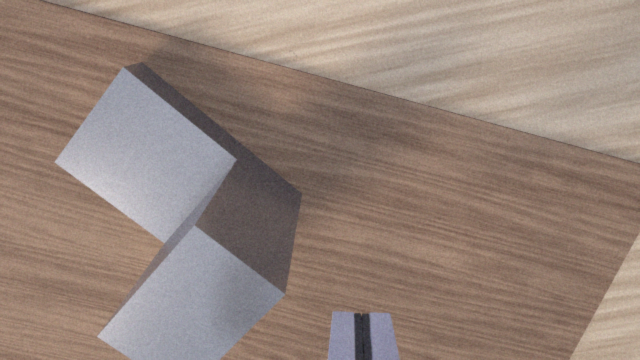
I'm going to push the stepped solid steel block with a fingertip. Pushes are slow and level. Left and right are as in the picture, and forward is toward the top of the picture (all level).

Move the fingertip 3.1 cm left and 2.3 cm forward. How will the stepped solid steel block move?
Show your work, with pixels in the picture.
The push goes from [360, 324] to [245, 248].
In the picture, it goes mostly left.
The center of mass is at [199, 222]. Projected to the push's height, it's at [173, 262].
The push's line passes above the center of mass.
Pushing left, above the center of mass, turns it counterclockwise.
Answer: It slides, and turns counterclockwise by about 20° (seen from above).

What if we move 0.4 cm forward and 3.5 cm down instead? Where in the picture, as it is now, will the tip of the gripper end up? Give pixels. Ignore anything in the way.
[356, 250]
